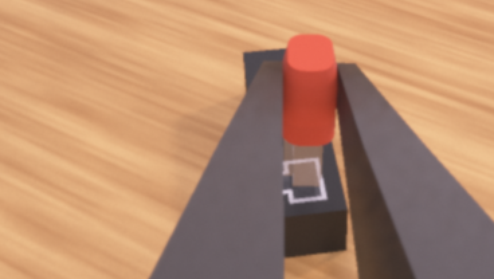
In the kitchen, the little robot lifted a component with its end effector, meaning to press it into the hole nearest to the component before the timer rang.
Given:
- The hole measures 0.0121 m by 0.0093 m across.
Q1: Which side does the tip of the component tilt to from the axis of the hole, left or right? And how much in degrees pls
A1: 2° left
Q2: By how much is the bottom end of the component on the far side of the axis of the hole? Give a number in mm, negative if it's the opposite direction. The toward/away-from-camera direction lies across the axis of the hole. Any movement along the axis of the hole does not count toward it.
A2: -4
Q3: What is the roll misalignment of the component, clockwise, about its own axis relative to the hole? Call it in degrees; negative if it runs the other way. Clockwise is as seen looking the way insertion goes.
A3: 7
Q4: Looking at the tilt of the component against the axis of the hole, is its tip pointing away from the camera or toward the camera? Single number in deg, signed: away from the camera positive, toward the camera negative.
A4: -1
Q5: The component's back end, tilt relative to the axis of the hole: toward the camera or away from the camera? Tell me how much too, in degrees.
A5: 1° away
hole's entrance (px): (304, 179)
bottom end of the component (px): (306, 169)
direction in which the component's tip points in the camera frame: [-0.03, 0.78, 0.63]
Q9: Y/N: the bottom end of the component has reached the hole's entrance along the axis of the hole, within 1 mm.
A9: no
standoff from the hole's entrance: 8 mm
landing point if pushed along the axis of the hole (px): (306, 191)
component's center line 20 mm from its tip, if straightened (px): (305, 108)
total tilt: 2°
